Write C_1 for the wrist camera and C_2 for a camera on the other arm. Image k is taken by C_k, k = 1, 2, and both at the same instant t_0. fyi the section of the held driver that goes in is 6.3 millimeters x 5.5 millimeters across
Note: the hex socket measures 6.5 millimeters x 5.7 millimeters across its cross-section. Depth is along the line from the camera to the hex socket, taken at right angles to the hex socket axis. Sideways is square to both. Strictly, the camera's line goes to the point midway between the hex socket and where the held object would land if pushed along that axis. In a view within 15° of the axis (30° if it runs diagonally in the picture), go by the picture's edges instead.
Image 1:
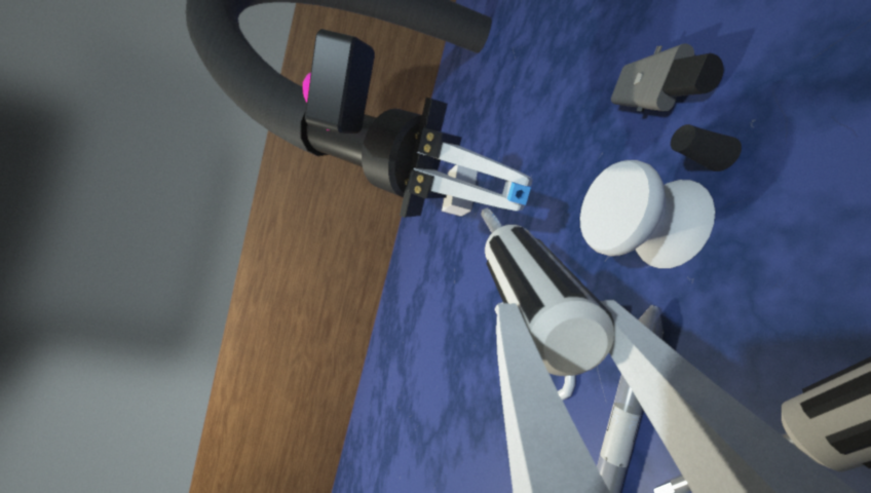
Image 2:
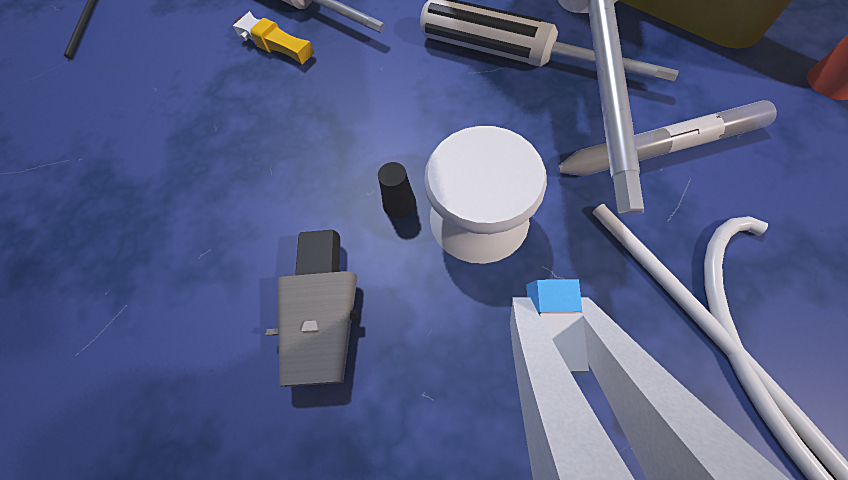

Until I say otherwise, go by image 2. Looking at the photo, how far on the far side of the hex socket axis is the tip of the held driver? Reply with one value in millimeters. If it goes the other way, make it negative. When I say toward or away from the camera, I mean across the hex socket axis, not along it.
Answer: -13
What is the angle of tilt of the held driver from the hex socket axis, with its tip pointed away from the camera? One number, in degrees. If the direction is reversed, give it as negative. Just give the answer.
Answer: -0.1
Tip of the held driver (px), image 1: (486, 213)
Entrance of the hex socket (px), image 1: (520, 194)
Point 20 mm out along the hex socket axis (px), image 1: (528, 200)
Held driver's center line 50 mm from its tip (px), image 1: (502, 237)
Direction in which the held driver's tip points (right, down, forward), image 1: [-0.03, -0.31, 0.95]
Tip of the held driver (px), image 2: (631, 213)
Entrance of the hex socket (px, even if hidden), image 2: (551, 282)
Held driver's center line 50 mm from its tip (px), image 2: (605, 36)
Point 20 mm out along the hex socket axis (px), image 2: (544, 214)
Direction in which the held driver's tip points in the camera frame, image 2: [0.01, 0.97, -0.24]
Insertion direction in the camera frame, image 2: [0.02, 0.97, -0.24]
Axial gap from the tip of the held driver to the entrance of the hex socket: 14 mm
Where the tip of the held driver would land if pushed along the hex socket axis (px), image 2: (639, 269)
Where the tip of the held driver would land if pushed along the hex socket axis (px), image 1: (482, 208)
